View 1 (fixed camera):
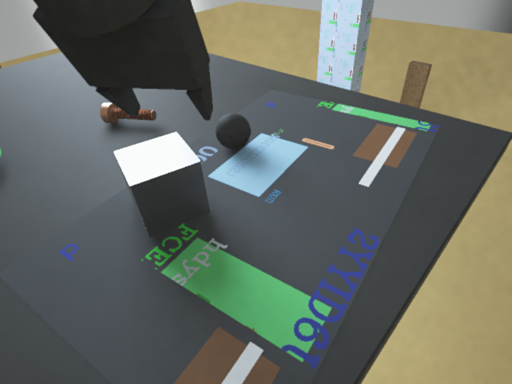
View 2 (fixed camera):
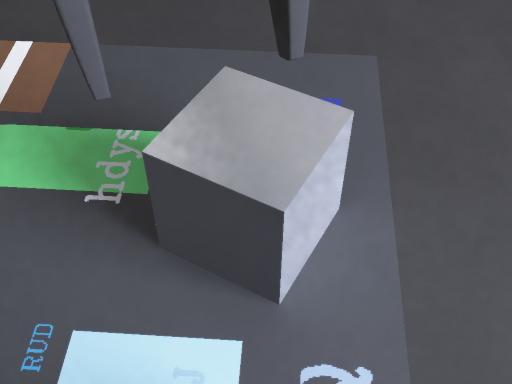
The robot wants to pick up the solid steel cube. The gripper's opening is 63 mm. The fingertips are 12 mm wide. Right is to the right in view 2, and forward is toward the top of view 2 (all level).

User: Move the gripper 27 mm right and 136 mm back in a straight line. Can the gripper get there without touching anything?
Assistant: Yes
